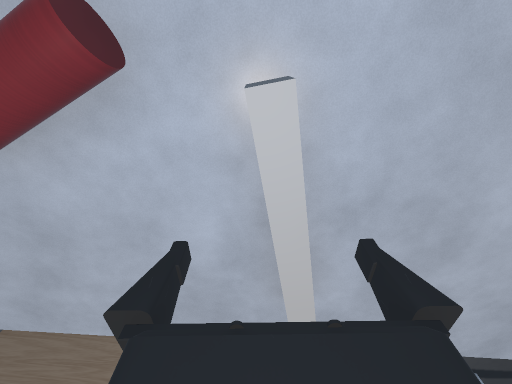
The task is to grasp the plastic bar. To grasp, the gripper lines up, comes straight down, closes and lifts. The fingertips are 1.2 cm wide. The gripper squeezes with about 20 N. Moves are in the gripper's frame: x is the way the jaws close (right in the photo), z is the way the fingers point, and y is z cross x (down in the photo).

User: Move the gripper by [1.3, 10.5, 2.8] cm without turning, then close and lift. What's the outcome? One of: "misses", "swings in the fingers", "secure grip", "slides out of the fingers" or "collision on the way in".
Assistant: secure grip

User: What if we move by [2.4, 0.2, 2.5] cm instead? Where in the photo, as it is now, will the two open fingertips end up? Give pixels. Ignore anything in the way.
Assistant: [234, 225] and [376, 223]

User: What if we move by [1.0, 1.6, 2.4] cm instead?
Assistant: [216, 242] and [352, 240]

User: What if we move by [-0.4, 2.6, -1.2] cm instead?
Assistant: [185, 297] and [348, 295]
